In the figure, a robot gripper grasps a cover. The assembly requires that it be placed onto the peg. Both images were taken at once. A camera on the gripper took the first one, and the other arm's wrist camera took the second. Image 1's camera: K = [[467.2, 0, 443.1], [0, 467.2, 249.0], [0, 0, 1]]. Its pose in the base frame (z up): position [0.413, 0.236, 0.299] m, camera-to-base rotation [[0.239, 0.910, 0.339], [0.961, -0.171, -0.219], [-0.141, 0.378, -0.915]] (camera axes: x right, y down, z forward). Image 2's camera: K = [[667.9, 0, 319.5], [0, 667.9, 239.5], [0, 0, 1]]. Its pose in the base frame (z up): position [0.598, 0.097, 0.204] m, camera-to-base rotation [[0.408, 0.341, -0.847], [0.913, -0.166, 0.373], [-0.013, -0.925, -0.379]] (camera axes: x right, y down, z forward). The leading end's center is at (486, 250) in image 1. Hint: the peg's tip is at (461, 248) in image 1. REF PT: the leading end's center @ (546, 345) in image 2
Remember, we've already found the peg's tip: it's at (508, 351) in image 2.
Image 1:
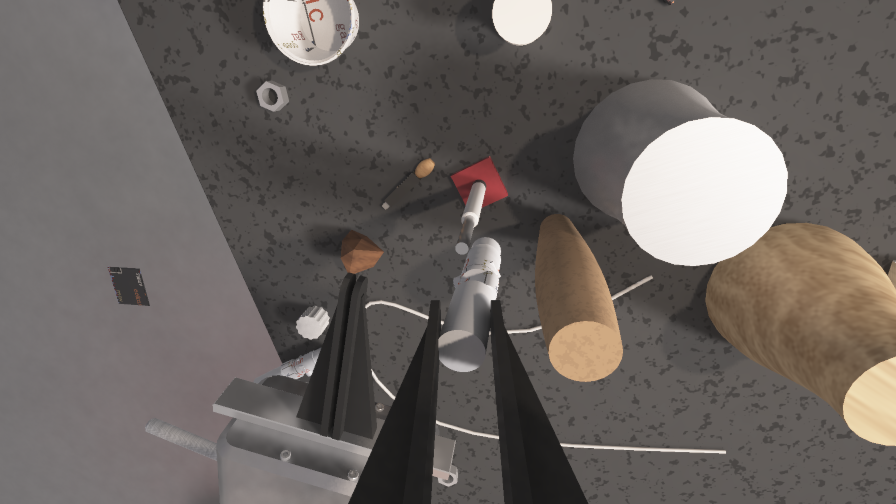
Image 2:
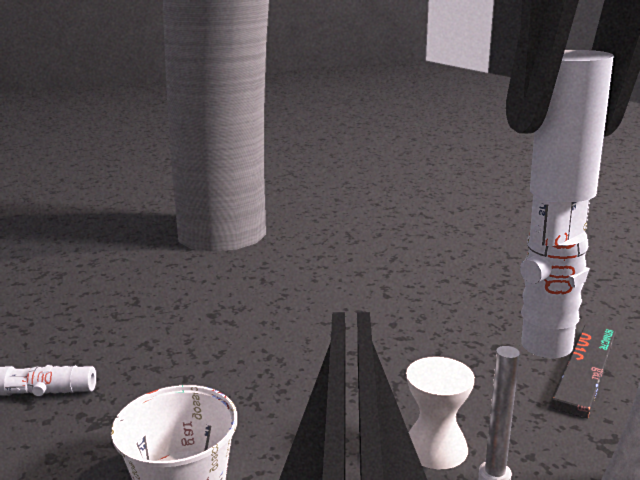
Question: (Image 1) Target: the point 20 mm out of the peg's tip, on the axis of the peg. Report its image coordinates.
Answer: (456, 267)
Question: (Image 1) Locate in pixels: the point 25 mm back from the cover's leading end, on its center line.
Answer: (479, 276)
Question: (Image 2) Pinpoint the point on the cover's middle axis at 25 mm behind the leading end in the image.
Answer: (555, 257)
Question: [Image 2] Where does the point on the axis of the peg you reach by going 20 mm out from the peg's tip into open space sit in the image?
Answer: (515, 281)
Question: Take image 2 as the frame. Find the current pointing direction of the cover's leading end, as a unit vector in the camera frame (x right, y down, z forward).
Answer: [0.05, 0.91, 0.41]
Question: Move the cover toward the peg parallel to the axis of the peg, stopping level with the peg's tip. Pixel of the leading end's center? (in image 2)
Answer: (546, 347)
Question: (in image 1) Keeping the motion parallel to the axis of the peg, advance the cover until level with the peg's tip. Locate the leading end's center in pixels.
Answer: (486, 249)
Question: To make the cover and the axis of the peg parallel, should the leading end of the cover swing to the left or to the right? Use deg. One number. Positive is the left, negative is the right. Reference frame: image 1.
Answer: 2
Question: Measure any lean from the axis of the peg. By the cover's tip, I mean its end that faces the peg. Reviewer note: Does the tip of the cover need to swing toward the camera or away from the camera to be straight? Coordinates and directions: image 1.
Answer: The tip needs to swing 2° away from the camera.
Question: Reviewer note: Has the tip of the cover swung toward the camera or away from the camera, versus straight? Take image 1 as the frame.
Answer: The tip has swung 2° toward the camera.
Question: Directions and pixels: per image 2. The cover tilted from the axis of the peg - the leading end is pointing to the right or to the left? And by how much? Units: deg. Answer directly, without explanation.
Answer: 1° right
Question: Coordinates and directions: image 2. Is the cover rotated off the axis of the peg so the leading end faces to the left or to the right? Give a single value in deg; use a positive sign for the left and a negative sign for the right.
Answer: -1
